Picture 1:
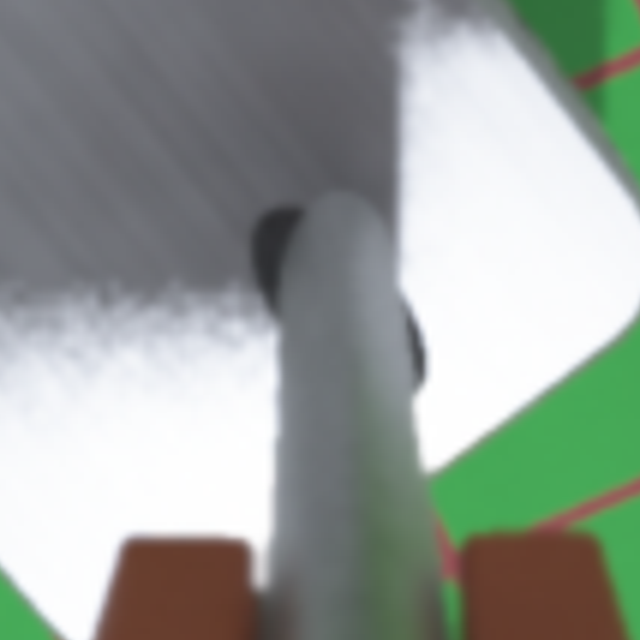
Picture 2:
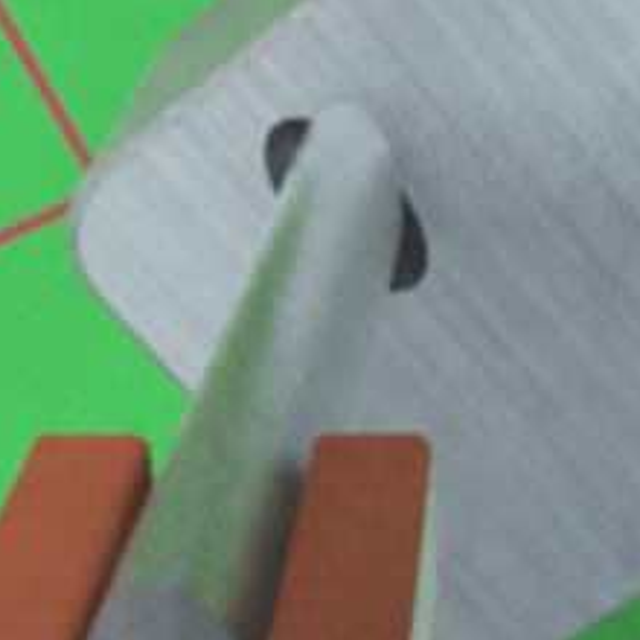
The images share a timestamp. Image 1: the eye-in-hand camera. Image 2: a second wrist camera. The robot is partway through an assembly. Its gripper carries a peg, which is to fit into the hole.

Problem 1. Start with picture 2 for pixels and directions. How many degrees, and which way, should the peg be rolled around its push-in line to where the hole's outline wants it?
38° counterclockwise.

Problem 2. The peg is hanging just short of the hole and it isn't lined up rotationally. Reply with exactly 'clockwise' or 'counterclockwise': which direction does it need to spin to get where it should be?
counterclockwise
